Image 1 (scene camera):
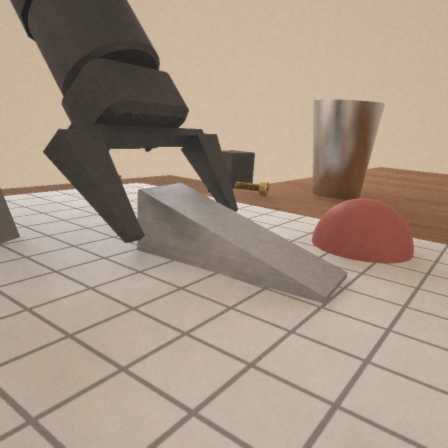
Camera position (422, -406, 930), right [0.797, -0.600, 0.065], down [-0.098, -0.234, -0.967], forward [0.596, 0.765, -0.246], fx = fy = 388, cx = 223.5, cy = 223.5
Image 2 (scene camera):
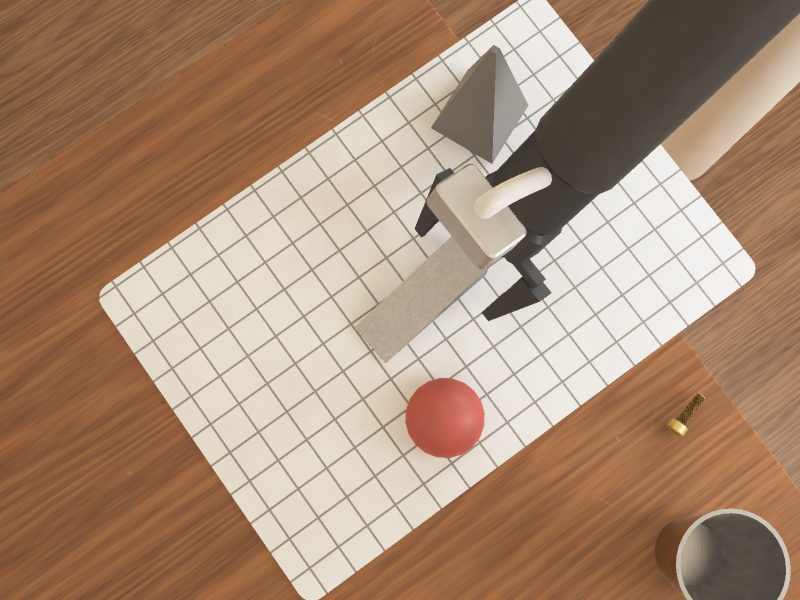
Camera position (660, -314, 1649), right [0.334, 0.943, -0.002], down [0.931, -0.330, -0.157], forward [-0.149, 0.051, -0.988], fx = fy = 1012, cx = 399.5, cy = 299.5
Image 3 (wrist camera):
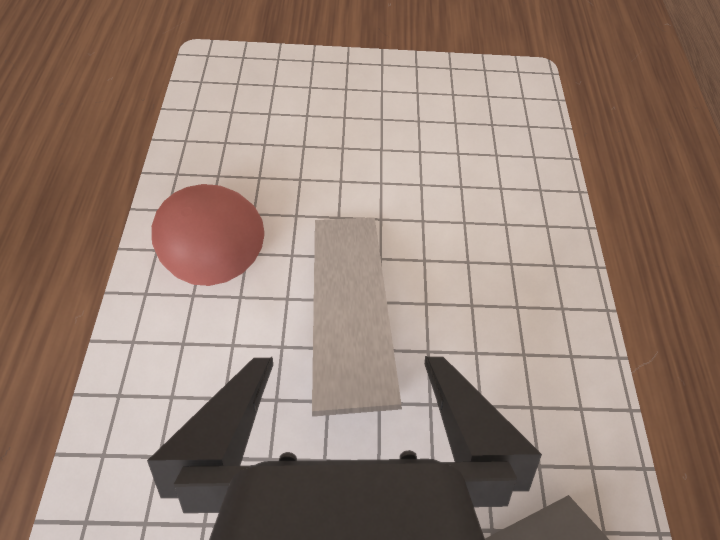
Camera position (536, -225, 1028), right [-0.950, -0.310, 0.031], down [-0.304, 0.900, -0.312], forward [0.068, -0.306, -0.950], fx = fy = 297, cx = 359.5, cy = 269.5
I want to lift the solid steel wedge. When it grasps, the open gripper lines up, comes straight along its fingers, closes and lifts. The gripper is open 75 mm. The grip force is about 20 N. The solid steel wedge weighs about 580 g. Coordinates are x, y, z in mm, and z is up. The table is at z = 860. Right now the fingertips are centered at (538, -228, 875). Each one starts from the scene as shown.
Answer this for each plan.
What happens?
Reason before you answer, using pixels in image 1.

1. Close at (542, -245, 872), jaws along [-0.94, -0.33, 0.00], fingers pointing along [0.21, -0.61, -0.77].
Open fingertips: (166, 252) and (248, 224)
Their height above the table: 12 mm
Way in: clear.
The fingers overlap it by 24 mm from their tips.
Width at the pads: 37 mm
Once gripped, the pads press on it head-on.
Weight: about 580 g
Center of mass: (214, 236)
The pads can hold that.
Answer: It's held firmly, and lifts cleanly.

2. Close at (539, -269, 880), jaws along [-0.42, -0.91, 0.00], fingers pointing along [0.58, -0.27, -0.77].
Open fingertips: (223, 215) and (263, 260)
Their height above the table: 20 mm
Way in: a finger hits the solid steel wedge at (204, 197).
Answer: A finger hits the solid steel wedge on the way in.

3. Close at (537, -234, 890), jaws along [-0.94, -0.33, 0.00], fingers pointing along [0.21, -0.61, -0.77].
Open fingertips: (147, 209) and (233, 192)
Their height above the table: 30 mm
Way in: clear.
Between the pads: nothing. They close 1 mm to the side of it.
Answer: The fingers miss it, and close on air.

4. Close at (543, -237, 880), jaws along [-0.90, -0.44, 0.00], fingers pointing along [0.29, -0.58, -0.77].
Open fingertips: (169, 233) and (236, 208)
Their height above the table: 20 mm
Way in: clear.
The fingers overlap it by 15 mm from their tips.
Width at the pads: 37 mm
Once gripped, the pads press on it about 5° from head-on.
Weight: about 580 g
Center of mass: (214, 236)
The pads can hold that.
Answer: It's held firmly, and lifts cleanly.

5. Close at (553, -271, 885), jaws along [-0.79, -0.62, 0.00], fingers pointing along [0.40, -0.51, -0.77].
Open fingertips: (249, 242) and (274, 208)
Their height above the table: 25 mm
Way in: clear.
Between the pads: nothing. They close 7 mm to the side of it.
Answer: The fingers miss it, and close on air.

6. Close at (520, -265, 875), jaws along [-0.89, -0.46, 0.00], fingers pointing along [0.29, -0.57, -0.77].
Open fingertips: (154, 271) and (235, 229)
Their height above the table: 15 mm
Way in: a finger hits the solid steel wedge at (219, 210).
Answer: A finger hits the solid steel wedge on the way in.
